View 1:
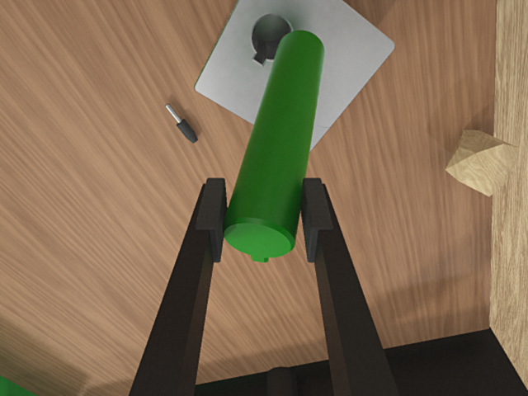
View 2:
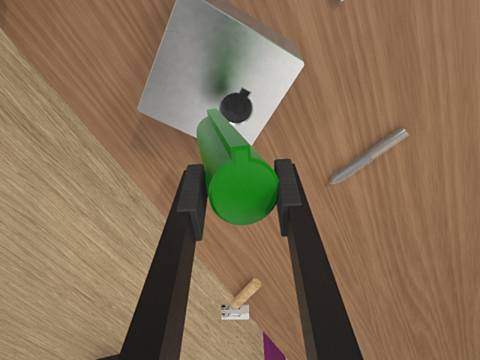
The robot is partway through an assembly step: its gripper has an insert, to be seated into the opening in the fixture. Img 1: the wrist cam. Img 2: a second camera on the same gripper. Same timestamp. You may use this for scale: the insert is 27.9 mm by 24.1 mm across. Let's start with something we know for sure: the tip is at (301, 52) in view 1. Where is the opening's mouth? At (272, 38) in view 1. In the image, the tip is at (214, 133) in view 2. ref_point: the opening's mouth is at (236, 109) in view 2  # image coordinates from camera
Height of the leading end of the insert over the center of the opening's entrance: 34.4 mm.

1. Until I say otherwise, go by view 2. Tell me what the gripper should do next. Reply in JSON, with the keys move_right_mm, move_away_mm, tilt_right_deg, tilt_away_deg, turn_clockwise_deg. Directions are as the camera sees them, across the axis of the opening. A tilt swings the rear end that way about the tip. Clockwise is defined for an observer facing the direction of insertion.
{"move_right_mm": 13.6, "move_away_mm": -3.0, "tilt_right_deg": -8, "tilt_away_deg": 19, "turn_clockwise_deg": 33}

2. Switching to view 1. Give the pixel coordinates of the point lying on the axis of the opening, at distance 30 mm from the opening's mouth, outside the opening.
(273, 51)

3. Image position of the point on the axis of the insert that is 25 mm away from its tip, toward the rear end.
(294, 81)

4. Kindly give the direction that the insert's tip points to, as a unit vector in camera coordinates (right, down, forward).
[0.19, -0.80, 0.57]

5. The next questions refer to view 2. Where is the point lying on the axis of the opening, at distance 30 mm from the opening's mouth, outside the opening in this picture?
(235, 127)

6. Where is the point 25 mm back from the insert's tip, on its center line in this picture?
(218, 140)

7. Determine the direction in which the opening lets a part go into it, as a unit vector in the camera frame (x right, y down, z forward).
[0.00, -0.60, 0.80]

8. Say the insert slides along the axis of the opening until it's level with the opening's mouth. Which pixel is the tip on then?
(217, 111)

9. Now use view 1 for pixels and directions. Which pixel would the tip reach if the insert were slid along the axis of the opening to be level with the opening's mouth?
(295, 37)

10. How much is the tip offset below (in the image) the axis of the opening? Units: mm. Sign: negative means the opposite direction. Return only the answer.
-0.6
